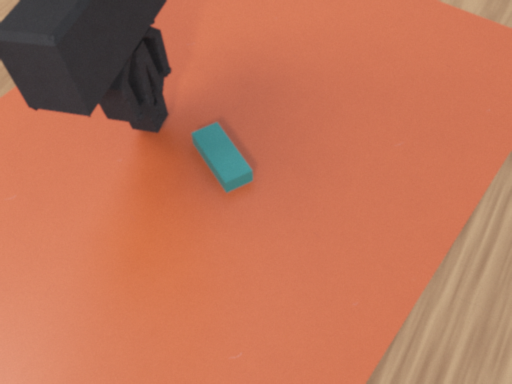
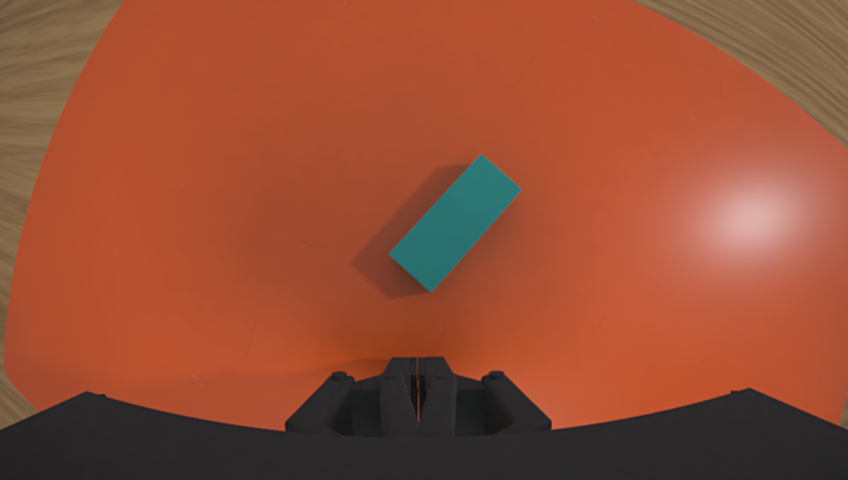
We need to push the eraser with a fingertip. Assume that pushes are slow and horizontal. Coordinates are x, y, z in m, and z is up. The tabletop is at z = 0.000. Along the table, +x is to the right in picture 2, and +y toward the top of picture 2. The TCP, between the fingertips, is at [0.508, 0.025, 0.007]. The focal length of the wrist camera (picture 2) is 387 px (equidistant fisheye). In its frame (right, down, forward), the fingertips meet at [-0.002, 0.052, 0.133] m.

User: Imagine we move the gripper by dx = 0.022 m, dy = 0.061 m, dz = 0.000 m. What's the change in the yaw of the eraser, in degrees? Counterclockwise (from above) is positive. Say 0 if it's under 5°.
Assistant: 0
